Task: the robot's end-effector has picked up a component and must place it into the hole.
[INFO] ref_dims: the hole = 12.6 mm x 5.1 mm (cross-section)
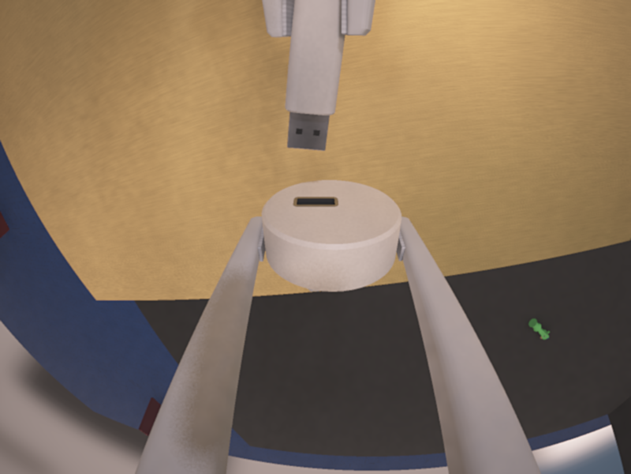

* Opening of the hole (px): [315, 201]
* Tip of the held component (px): [306, 147]
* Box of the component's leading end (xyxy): [286, 143, 325, 151]
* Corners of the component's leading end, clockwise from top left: [287, 143], [324, 146], [325, 151], [286, 148]
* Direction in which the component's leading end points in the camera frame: [-0.11, 0.82, 0.56]
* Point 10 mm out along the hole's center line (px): [315, 173]
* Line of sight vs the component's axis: 71°
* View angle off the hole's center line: 63°
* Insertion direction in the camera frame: [0.00, 0.85, 0.52]
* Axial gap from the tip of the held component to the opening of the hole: 18.0 mm
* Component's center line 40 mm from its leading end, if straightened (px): [304, 18]
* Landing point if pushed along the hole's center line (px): [307, 198]
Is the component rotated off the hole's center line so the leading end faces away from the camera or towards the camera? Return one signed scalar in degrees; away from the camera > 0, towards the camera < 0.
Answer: +3
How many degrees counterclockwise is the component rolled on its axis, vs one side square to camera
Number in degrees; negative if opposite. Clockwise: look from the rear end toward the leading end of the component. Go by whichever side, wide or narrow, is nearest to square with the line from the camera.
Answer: +1
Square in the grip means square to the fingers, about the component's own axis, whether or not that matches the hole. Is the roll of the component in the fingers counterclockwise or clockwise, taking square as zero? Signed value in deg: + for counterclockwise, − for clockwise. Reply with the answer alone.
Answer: +23
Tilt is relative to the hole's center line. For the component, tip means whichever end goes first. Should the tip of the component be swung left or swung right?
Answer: It should be swung right.
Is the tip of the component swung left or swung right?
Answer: It's swung left.
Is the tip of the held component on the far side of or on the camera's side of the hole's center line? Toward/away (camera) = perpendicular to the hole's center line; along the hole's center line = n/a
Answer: Far side
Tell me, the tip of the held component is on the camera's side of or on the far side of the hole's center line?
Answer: Far side
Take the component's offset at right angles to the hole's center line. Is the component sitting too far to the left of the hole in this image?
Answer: Yes
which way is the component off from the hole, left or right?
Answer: left
